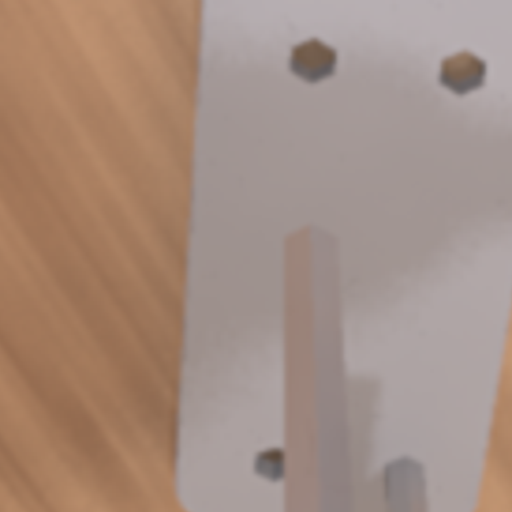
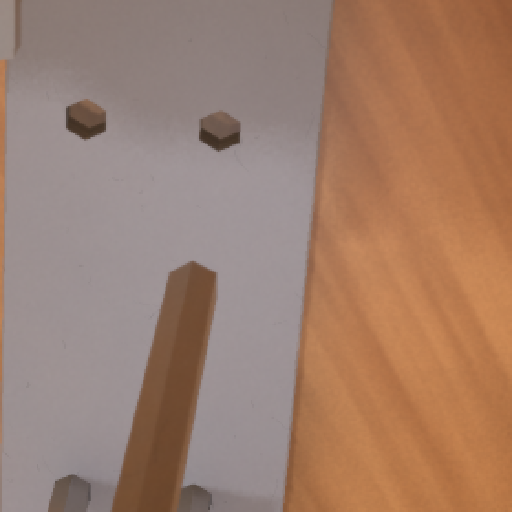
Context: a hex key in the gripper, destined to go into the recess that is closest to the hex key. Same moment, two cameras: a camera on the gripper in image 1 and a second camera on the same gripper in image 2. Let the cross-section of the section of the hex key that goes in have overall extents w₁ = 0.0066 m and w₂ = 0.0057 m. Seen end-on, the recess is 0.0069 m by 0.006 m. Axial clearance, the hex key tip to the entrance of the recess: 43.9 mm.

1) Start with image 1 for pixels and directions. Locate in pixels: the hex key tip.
(310, 247)
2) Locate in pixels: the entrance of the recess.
(312, 61)
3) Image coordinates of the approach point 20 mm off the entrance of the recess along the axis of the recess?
(312, 133)
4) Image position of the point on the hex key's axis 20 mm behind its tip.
(314, 363)
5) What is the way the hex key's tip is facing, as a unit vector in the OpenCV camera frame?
[-0.03, -0.47, 0.88]
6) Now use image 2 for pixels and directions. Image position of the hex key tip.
(193, 282)
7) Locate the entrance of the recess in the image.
(219, 131)
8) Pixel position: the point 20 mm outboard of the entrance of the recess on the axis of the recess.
(209, 195)
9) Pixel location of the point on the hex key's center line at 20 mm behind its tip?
(173, 377)
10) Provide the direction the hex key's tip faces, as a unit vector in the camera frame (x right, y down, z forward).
[0.03, -0.36, 0.93]
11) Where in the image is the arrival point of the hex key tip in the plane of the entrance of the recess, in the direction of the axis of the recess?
(220, 125)
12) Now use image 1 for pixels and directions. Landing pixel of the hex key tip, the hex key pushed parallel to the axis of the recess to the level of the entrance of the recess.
(312, 66)
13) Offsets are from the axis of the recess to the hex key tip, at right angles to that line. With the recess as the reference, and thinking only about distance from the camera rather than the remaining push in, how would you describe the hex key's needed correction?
Closer to the camera
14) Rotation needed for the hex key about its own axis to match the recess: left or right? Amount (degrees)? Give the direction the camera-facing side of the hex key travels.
5 degrees right
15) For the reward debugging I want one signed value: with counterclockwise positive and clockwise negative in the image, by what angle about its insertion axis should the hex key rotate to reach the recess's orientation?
-5°
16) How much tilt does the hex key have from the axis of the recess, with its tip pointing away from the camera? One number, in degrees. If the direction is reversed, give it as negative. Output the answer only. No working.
-1
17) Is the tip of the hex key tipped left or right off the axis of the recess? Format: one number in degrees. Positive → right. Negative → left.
-1
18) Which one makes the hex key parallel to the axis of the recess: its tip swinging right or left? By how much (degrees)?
1 degree right
